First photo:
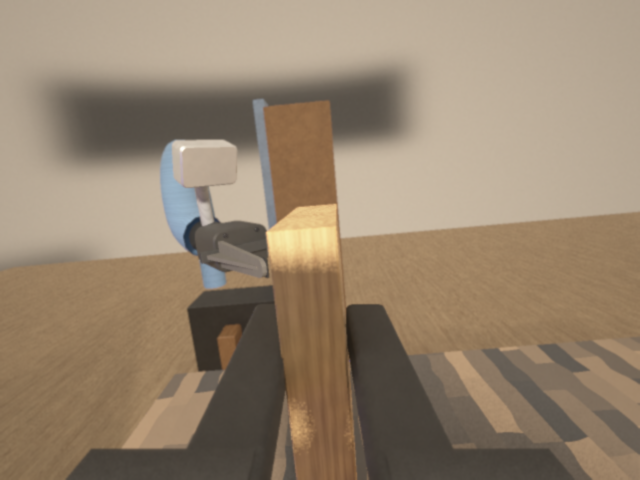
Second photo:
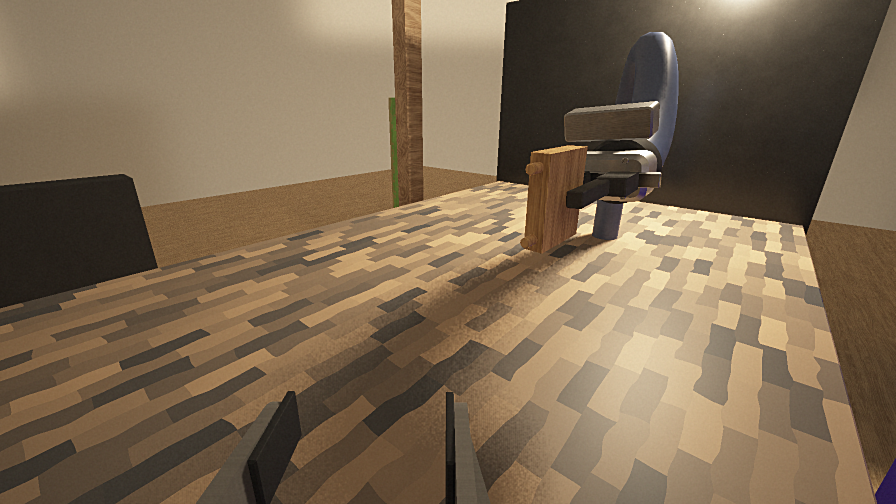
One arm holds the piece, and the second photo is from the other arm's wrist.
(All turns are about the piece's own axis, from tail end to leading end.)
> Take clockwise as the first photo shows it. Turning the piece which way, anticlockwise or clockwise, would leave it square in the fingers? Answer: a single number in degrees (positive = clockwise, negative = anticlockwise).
5.2

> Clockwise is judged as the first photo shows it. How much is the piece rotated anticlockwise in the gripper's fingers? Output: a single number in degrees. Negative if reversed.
5.2
